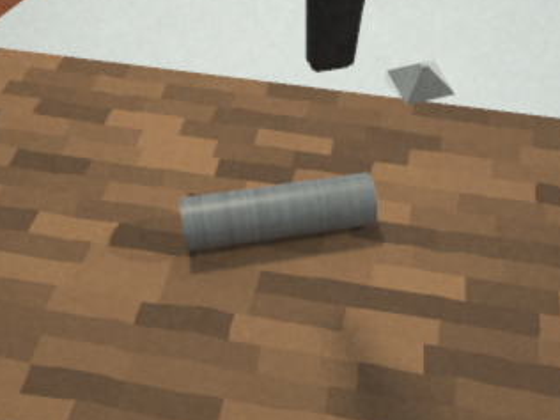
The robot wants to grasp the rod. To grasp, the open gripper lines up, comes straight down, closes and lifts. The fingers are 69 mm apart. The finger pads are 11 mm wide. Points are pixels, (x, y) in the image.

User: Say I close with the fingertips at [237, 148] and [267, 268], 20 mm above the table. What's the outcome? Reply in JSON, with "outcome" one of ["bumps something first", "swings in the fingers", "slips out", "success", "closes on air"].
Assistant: {"outcome": "slips out"}
